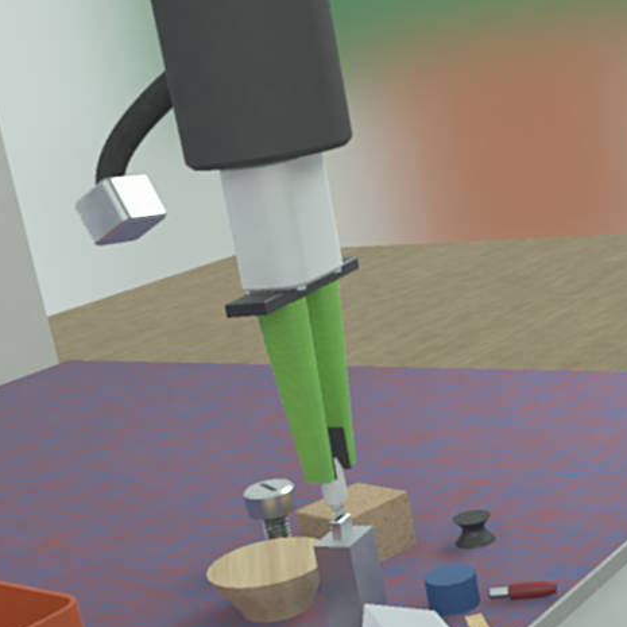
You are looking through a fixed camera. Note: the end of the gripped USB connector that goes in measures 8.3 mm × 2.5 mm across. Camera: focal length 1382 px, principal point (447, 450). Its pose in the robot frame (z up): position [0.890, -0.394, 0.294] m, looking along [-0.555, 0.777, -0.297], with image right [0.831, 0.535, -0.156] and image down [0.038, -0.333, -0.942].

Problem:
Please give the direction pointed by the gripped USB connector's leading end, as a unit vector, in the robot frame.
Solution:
[0.00, 0.00, -1.00]
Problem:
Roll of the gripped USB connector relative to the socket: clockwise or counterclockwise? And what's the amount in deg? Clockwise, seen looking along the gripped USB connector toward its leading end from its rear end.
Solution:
Hard to tell from this view: probably between 9 deg clockwise and 28 deg counterclockwise. I'd look again from closer, or from another side.
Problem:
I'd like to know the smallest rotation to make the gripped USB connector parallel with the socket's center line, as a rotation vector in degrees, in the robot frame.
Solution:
[0, 0, 0]
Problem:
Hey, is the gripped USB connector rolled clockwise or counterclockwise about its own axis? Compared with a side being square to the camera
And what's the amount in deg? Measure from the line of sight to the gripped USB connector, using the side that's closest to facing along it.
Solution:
Hard to tell from this view: probably between 52 deg clockwise and 16 deg clockwise. A closer look or another angle would help.
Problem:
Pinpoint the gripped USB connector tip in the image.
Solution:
(339, 514)
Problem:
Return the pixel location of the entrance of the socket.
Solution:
(339, 517)
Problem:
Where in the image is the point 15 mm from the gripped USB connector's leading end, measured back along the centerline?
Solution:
(333, 485)
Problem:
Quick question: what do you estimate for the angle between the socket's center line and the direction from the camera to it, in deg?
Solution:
71 deg
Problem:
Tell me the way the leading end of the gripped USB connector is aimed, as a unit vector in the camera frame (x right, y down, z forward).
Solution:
[0.16, 0.94, 0.29]
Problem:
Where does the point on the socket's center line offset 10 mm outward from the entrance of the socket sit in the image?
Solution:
(335, 497)
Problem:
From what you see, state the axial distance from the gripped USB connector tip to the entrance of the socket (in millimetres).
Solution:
1.4 mm
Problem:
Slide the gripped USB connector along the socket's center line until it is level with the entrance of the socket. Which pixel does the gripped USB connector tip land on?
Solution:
(339, 517)
